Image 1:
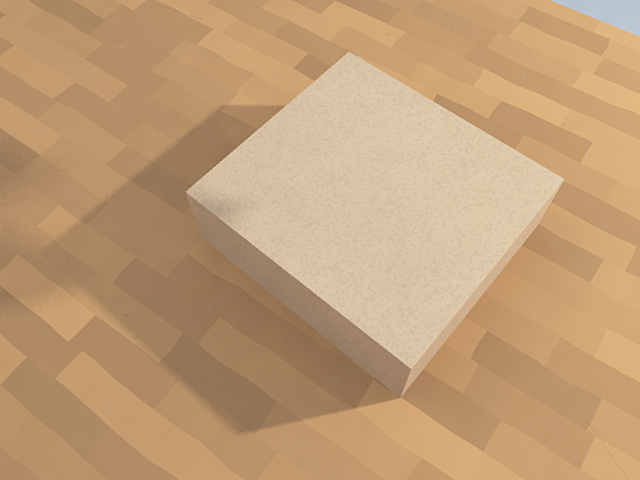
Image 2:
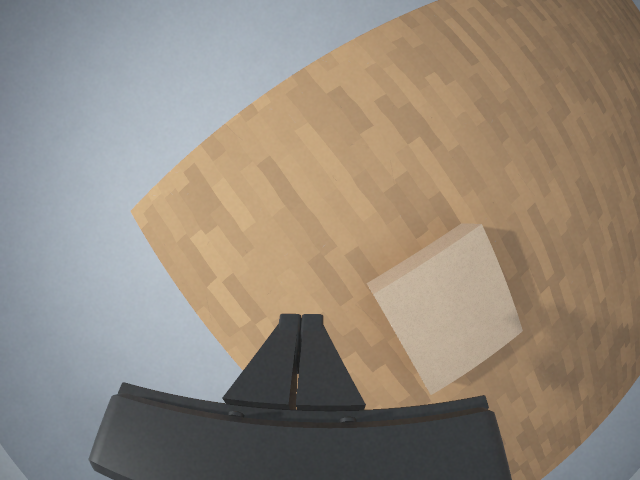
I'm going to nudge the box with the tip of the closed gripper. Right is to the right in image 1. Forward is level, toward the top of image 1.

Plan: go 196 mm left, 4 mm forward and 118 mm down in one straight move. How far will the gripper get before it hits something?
About 207 mm
